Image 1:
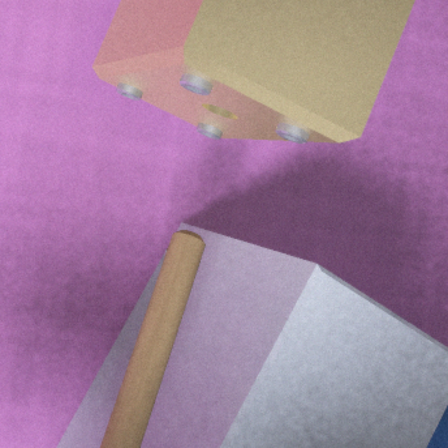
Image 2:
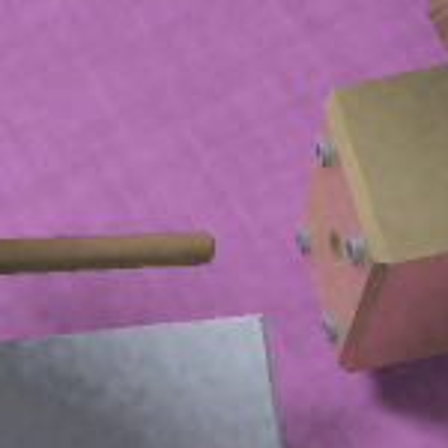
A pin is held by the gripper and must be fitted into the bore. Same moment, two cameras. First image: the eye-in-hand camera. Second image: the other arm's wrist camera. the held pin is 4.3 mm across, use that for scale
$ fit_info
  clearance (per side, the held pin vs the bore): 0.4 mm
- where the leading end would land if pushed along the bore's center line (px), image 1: (242, 109)
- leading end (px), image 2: (211, 247)
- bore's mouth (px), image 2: (335, 247)
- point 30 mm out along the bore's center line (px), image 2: (117, 293)
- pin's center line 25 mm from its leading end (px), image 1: (125, 431)

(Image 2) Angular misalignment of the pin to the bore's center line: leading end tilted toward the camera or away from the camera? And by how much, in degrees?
away, 11.5°

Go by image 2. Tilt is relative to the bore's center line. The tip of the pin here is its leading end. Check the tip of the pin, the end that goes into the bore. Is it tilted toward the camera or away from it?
Away from it

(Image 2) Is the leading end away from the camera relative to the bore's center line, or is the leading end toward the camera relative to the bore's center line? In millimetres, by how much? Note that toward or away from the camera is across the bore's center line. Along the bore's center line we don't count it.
toward, 6 mm

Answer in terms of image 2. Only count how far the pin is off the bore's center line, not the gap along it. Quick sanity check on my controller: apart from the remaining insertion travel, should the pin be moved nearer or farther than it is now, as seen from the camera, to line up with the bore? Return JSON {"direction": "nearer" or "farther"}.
{"direction": "farther"}
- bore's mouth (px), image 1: (219, 111)

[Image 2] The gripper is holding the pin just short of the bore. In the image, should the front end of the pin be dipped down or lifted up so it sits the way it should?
up
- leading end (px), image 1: (190, 234)
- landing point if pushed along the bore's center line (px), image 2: (342, 219)
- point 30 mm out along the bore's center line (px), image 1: (134, 315)
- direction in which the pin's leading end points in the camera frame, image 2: [0.96, -0.09, 0.25]

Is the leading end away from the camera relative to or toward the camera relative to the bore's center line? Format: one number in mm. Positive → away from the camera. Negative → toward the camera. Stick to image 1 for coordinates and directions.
-6
